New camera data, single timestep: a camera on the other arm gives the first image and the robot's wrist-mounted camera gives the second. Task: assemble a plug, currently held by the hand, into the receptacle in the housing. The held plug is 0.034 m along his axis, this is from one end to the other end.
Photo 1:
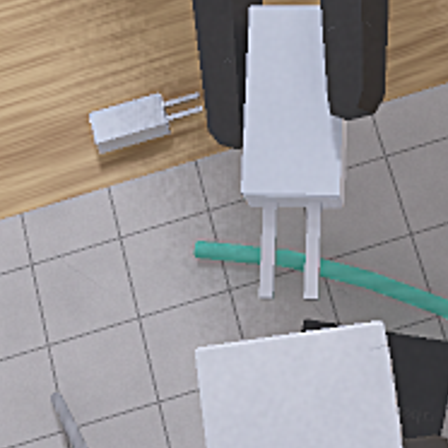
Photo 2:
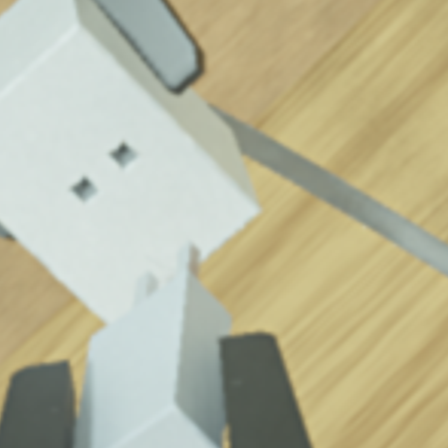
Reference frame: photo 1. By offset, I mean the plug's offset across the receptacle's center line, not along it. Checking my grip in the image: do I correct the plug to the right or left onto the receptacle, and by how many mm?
Left, 0.8 mm

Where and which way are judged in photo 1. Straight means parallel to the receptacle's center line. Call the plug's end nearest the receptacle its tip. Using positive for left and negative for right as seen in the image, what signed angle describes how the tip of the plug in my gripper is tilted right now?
10.0°

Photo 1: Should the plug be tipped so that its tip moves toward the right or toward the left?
Its tip should move toward the right.

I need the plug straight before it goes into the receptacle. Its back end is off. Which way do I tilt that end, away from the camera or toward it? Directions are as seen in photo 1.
Away from the camera.

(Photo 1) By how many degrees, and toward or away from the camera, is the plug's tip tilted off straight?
2.6 degrees, away from the camera.

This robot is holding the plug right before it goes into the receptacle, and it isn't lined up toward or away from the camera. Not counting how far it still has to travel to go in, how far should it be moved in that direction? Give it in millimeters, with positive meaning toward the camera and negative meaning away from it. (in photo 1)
+8.3 mm

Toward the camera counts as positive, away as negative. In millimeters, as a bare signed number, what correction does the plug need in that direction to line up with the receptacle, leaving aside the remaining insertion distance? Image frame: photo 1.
8.3

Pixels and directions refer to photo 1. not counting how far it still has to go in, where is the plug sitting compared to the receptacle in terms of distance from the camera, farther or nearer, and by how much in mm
farther, 8.3 mm
